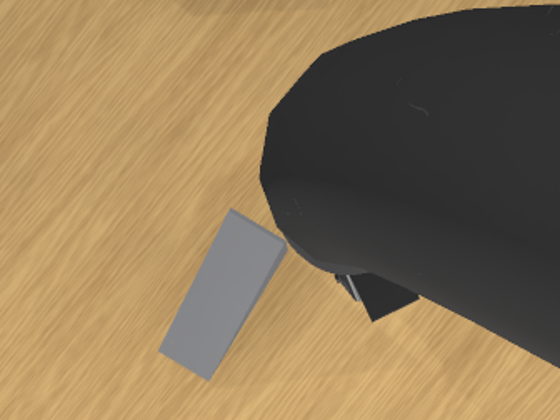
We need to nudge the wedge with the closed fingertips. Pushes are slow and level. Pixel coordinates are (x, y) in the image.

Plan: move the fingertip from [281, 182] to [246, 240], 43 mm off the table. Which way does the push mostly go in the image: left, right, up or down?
down

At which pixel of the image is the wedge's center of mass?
[232, 279]

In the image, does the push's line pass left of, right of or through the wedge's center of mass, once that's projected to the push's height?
Through it

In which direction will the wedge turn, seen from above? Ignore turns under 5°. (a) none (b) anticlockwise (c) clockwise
a
